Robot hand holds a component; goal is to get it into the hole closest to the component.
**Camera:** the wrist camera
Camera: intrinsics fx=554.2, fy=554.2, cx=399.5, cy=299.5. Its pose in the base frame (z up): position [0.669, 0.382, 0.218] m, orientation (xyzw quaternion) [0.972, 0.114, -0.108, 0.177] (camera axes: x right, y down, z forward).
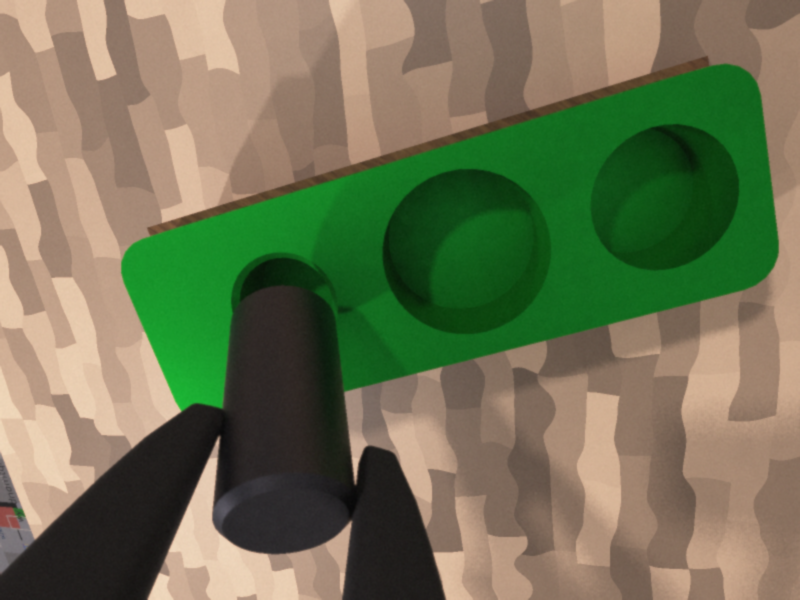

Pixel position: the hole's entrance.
(284, 305)
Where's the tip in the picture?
(284, 321)
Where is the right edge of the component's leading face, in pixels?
(327, 315)
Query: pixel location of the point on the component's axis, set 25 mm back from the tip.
(285, 389)
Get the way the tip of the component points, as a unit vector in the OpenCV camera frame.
[-0.17, -0.64, 0.75]
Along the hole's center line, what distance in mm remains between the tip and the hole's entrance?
14 mm
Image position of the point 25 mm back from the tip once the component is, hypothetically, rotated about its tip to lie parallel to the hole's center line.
(257, 354)
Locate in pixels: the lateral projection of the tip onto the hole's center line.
(272, 319)
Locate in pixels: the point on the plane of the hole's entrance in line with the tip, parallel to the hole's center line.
(295, 307)
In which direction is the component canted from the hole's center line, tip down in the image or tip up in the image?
Up
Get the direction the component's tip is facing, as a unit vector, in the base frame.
[-0.45, 0.27, -0.85]
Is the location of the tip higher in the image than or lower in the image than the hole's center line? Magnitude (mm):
1 mm lower
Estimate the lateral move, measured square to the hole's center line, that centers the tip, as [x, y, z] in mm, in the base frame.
[-3.4, 0.0, 0.6]
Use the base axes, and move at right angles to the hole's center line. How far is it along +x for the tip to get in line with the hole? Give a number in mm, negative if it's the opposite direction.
-3
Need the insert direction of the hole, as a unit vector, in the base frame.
[-0.19, -0.10, -0.98]
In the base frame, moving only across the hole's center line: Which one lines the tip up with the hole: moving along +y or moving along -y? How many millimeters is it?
0 mm
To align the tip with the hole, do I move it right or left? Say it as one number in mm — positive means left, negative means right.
3
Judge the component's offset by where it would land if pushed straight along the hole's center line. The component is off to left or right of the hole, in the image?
Right
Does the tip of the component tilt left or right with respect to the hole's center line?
Left
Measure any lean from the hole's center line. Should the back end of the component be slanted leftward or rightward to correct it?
It should be slanted leftward.
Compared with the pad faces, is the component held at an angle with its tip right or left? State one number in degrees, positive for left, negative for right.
14
